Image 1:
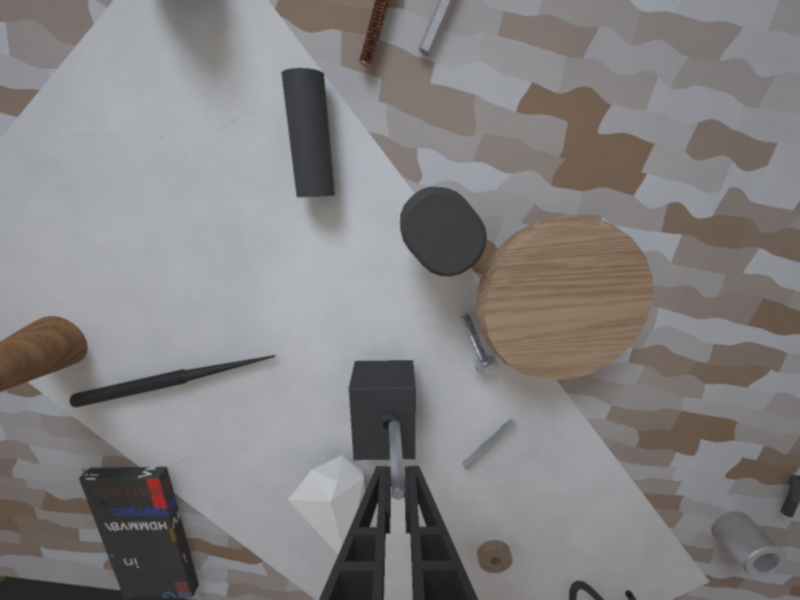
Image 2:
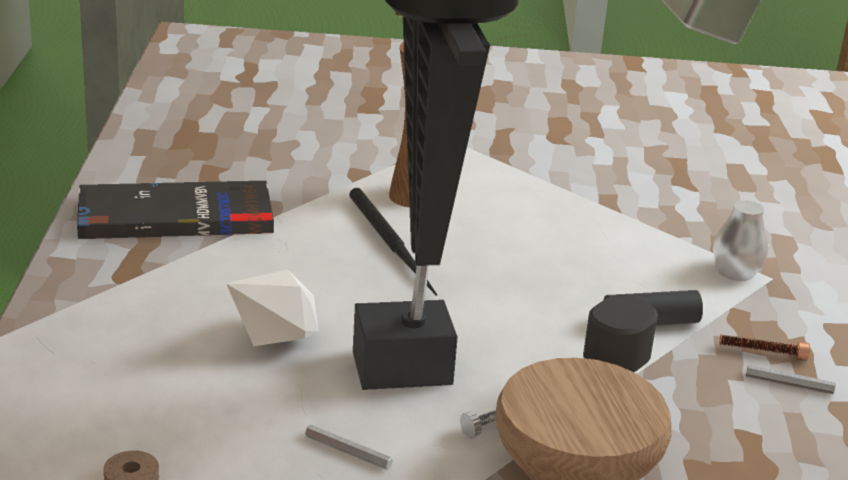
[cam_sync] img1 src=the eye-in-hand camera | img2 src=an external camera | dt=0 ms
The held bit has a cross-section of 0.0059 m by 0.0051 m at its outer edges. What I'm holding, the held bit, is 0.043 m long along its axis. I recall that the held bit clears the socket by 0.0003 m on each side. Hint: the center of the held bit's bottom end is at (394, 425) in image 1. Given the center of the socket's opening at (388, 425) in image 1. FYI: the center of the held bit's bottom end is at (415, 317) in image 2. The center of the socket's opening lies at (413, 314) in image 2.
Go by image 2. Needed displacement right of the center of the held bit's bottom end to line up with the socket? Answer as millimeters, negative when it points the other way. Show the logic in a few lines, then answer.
Tip at (415, 317), socket at (413, 314)
Gap along the axis ≈ 0.3 mm
Pushed straight in, it lands at (415, 318)
Its miss has a component of 2.4 px right
Scale that way ≈ 2.11 px/mm
Offset = 2.4 / 2.11 = 1.1 mm
So: -1.1

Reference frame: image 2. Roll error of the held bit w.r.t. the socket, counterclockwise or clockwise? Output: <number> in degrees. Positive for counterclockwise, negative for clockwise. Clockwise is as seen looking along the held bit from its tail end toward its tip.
-1

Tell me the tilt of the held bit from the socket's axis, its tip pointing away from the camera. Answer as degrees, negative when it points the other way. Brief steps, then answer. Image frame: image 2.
If it were straight, the held bit would be seen about 58° from end-on
It's seen about 56° from end-on
Its tail end leans 58 - 56 = 2° toward the camera, so its tip points away from the camera
So: 2

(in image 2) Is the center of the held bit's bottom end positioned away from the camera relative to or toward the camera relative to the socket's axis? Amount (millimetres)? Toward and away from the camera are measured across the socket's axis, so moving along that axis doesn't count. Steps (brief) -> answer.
Image 2: tip at (415, 317), socket at (413, 314)
Image 1: tip at (394, 425), socket at (388, 425)
Let g be the gap along the axis, d the offset away from image 2's camera, and s the offset to the right in image 2
s ≈ 1.1 mm
In image 2 it looks -1.2 mm out along the axis: 0.85 g + 0.53 d = -1.2
In image 1 it looks 2.8 mm across the axis (right is positive): -0.99 d + 0.17 s = 2.8
Solving: g = 0.2 mm, d = -2.6 mm
So: Toward, 2.6 mm
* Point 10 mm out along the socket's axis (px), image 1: (388, 439)
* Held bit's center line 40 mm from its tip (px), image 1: (398, 488)
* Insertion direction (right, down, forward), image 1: [-0.01, -0.32, 0.95]
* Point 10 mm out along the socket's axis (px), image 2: (414, 296)
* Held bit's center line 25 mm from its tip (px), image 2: (421, 273)
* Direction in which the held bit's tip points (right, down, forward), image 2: [-0.12, 0.85, 0.52]
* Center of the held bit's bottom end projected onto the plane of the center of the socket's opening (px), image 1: (394, 424)

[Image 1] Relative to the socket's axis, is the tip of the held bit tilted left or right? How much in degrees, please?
Left, 2°

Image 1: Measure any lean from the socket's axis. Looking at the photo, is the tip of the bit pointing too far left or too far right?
It's pointing too far left.
